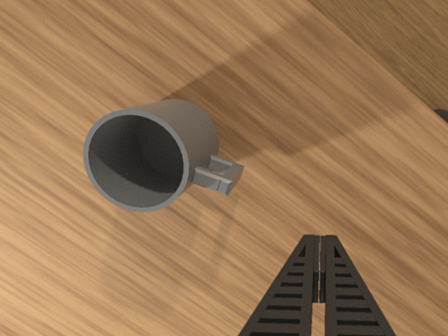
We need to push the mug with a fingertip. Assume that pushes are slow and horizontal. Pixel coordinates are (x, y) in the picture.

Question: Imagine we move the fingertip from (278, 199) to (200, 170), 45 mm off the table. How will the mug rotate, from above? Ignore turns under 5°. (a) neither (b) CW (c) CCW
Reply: a
